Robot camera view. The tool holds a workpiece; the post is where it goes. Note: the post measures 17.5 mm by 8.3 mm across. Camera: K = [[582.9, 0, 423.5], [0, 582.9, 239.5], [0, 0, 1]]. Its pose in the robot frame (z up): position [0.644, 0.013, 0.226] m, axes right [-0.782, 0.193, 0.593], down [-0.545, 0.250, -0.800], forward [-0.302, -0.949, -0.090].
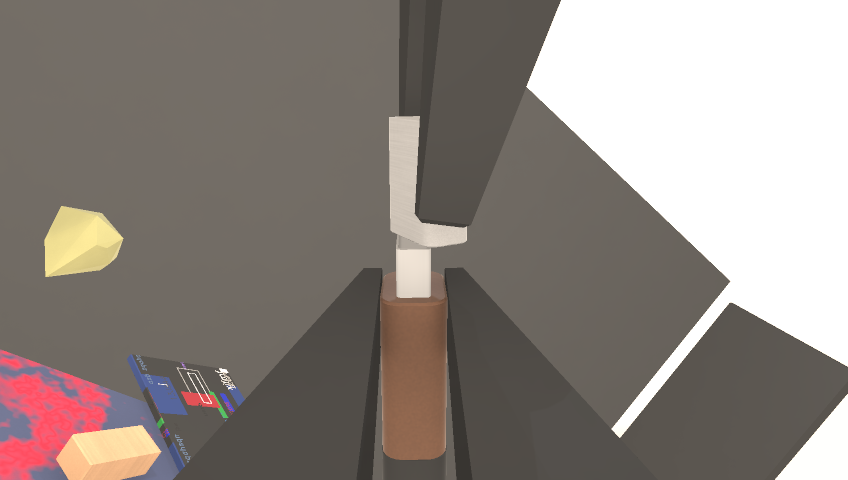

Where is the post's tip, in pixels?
[413, 240]
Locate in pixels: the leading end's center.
[427, 235]
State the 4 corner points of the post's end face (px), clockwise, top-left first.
[397, 231], [429, 231], [431, 249], [395, 249]
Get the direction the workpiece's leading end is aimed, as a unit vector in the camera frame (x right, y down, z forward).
[0.00, 0.97, 0.25]
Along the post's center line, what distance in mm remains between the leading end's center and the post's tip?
0.9 mm
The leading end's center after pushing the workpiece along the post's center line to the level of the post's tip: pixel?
[427, 239]
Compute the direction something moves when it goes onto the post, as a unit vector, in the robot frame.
[-0.60, 0.00, -0.80]
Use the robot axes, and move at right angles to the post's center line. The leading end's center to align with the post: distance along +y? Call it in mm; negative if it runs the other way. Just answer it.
0.2
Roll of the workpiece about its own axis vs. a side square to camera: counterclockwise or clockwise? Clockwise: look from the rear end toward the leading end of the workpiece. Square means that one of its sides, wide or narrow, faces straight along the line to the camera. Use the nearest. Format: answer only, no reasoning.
counterclockwise
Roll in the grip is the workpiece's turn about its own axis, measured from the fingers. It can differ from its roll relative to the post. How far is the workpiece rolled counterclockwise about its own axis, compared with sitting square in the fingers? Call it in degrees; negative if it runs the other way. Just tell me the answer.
20
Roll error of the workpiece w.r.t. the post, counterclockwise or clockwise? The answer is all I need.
counterclockwise
